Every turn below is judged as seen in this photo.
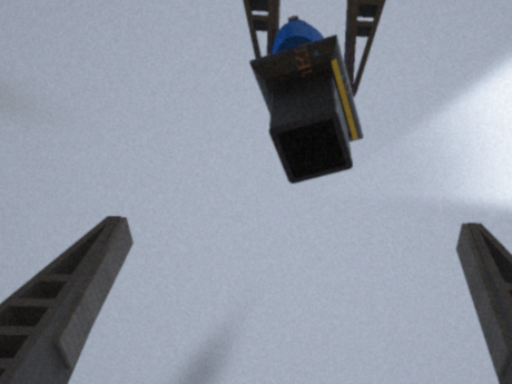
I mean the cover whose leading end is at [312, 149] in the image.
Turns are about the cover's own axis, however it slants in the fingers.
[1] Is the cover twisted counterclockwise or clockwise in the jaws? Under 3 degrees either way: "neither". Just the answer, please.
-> Counterclockwise

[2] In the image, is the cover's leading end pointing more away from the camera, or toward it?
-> Toward
